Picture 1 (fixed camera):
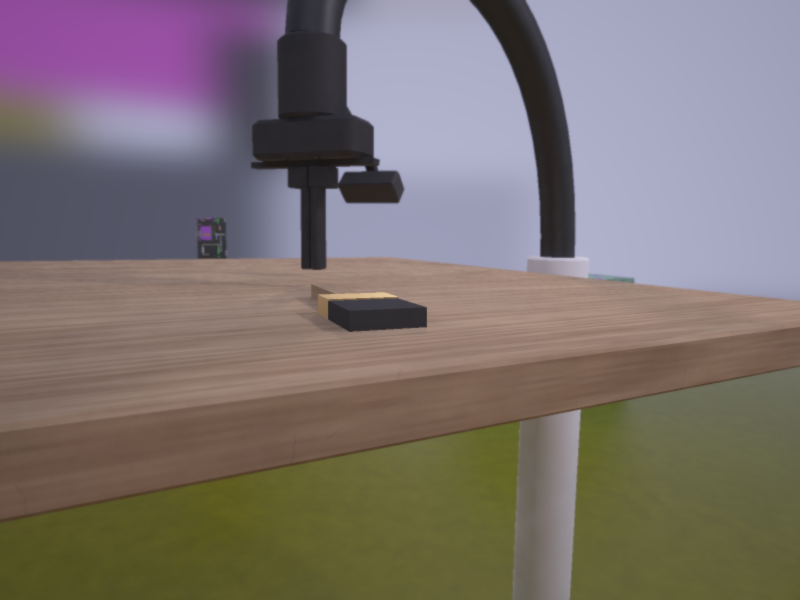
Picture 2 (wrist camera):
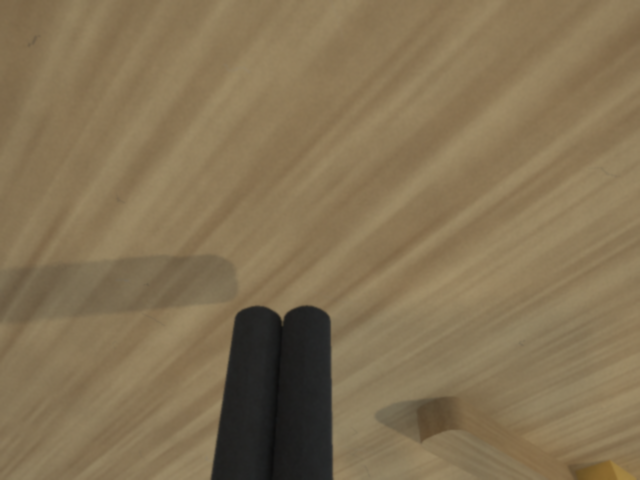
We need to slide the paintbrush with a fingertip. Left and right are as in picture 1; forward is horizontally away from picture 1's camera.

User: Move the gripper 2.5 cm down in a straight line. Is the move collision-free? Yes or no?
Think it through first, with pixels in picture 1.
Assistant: Path of the gripper's tip: (313, 269) to (313, 294)
Height above the table: 1.8 cm to -0.7 cm
After 1.9 cm, a finger hits the table at (318, 287).
Answer: No
